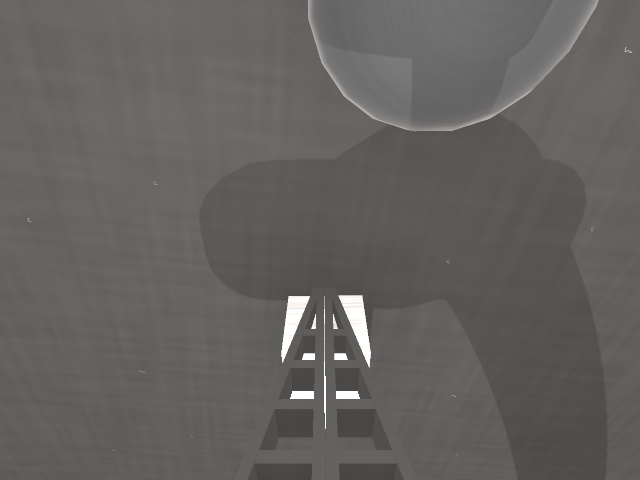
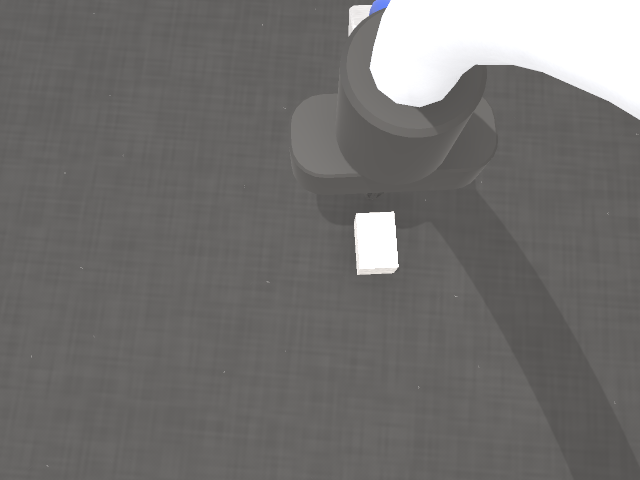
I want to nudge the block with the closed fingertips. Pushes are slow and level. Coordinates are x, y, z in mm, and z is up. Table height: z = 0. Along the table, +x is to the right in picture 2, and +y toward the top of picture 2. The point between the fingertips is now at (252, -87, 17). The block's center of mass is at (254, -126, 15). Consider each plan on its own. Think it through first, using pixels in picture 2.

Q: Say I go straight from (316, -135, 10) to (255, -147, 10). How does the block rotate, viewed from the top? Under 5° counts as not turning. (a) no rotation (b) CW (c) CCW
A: Center of mass: (375, 243)
Path: (449, 255) to (376, 270)
Looking along the push, its line passes 21 mm left of the center of mass.
Pushing on the left turns it clockwise.
Answer: b

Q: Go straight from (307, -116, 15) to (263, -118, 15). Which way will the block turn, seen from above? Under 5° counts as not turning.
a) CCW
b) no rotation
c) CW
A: Center of mass: (375, 243)
Path: (439, 232) to (386, 234)
Looking along the push, its line passes 7 mm right of the center of mass.
Pushing on the right turns it counterclockwise.
Answer: a

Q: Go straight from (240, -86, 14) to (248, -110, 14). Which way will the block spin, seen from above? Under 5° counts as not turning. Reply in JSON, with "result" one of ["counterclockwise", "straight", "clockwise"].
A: Center of mass: (375, 243)
Path: (357, 198) to (367, 225)
The line of the push goes through the center of mass.
That leaves almost no lever to turn it.
Answer: {"result": "straight"}

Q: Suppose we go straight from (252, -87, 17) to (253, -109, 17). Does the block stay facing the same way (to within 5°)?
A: Center of mass: (375, 243)
Path: (371, 197) to (373, 224)
The line of the push goes through the center of mass.
That leaves almost no lever to turn it.
Answer: Yes.

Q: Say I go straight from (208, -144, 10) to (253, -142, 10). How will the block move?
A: Center of mass: (375, 243)
Path: (319, 266) to (374, 263)
Looking along the push, its line passes 16 mm right of the center of mass.
Pushing on the right turns it counterclockwise.
Answer: It slides, and turns counterclockwise by about 35° (seen from above).
